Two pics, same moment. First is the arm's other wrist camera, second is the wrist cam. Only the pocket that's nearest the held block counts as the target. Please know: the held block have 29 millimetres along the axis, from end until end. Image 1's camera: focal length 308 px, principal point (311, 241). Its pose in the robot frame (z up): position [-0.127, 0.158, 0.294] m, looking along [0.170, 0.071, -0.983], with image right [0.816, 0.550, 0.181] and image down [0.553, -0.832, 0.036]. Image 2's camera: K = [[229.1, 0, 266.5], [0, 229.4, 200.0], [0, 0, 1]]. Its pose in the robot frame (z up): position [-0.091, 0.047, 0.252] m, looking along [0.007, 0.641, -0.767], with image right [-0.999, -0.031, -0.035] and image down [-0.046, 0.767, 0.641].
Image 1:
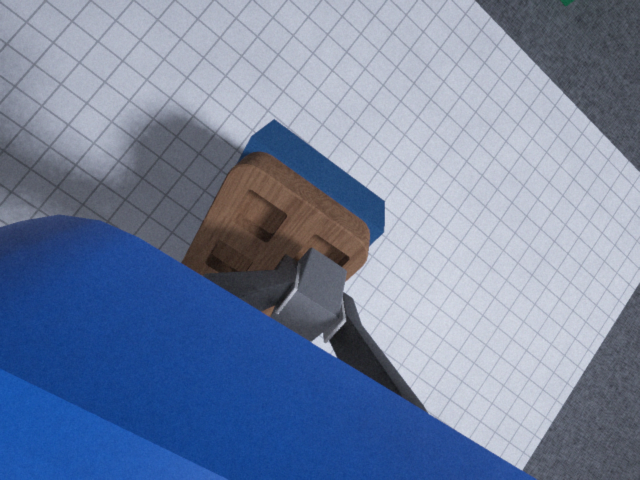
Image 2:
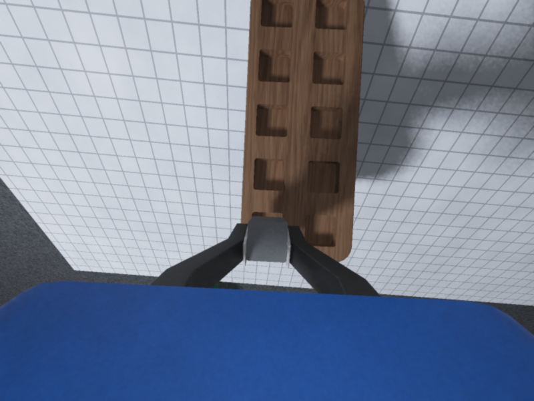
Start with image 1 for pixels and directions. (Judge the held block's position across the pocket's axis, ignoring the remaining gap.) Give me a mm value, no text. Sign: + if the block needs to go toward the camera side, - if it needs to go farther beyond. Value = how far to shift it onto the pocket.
-1.4

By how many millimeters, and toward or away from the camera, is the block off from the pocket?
1.4 mm toward the camera.
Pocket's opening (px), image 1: (320, 259)
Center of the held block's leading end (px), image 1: (317, 272)
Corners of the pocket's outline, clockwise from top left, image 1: (315, 233), (351, 258), (325, 282), (291, 260)
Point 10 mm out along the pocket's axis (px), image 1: (317, 271)
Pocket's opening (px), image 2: (267, 228)
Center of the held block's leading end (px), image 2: (267, 232)
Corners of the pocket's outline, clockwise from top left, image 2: (252, 211), (283, 213), (282, 244), (250, 243)
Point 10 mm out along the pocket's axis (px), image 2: (267, 230)
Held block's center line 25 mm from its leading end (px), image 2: (267, 240)
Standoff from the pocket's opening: 12.0 mm
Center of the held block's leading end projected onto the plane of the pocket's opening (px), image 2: (267, 230)
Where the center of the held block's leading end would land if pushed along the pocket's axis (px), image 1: (321, 257)

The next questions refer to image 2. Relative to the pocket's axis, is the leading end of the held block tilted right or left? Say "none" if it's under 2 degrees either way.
none
